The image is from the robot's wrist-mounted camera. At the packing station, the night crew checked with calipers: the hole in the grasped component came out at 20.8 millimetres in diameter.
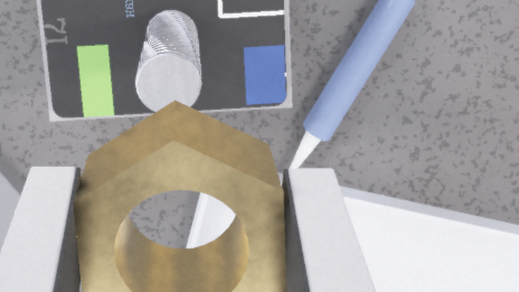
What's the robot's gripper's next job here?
Shift the grasped component 4.0 mm to the left and 5.3 mm further from the camera. Then guide it straight on.
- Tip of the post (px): [168, 84]
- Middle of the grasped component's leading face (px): [181, 196]
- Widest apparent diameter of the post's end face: 61 px
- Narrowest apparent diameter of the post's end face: 58 px
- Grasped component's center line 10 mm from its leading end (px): [181, 227]
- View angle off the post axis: 20°
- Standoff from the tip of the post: 73.5 mm
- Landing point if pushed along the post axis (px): [182, 68]
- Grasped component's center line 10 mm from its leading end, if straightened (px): [181, 227]
